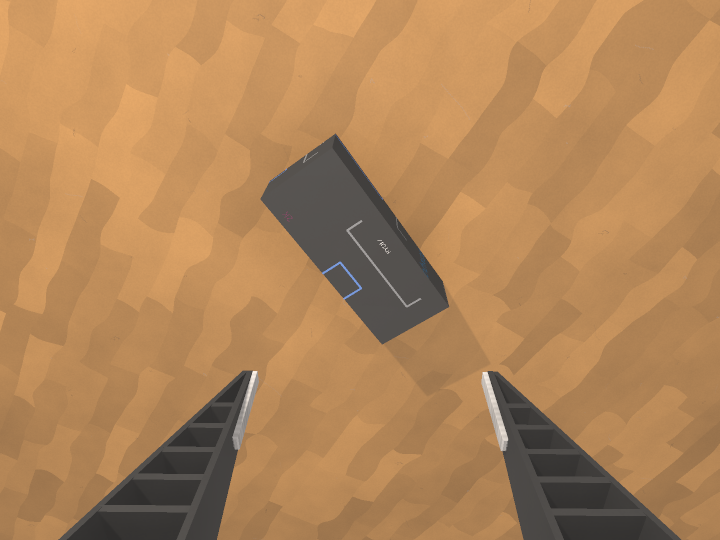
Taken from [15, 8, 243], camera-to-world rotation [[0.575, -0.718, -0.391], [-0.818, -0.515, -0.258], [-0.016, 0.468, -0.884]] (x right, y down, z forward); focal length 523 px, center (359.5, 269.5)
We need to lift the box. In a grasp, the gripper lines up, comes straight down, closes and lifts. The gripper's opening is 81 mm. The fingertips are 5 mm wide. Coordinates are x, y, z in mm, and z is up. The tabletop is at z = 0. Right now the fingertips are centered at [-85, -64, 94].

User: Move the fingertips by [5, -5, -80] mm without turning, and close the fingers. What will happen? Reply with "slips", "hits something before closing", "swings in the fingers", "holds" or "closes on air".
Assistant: holds

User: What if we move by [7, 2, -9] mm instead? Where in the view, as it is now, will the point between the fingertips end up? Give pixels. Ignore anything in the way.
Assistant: [377, 345]

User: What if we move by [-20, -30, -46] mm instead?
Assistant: [395, 369]
